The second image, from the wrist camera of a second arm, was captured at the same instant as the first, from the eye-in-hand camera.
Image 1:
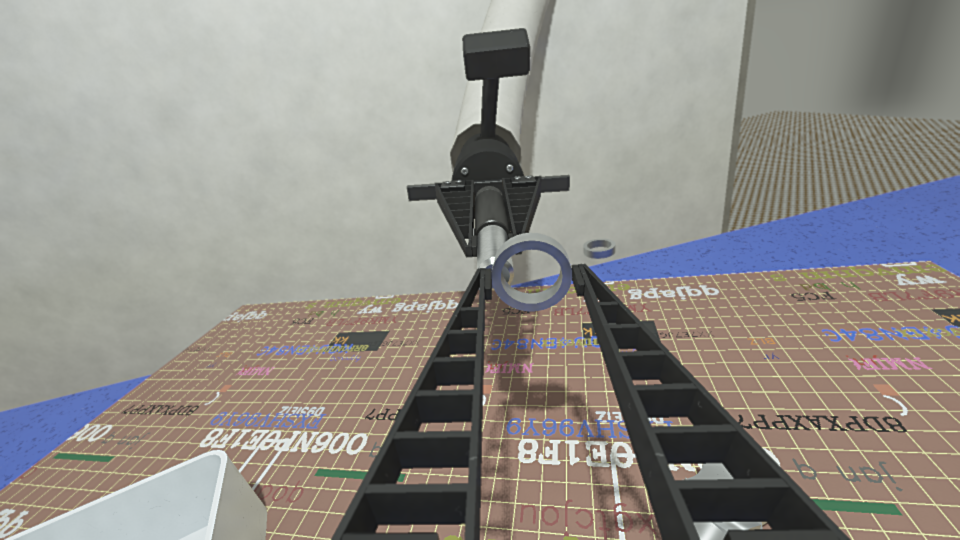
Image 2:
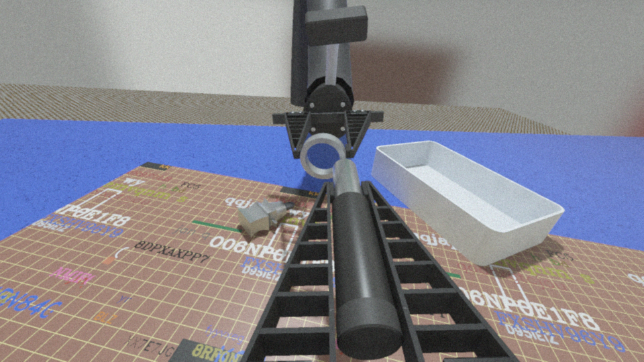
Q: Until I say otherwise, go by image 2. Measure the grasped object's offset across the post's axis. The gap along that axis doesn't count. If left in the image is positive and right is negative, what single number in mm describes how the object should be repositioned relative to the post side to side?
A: -15 mm
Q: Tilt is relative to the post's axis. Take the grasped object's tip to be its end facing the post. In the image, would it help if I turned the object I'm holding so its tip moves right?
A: Yes
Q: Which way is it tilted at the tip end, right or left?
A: left
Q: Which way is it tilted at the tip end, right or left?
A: left
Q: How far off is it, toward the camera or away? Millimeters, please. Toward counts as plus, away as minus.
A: +6 mm
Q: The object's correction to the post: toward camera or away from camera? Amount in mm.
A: Away from camera, 6 mm.
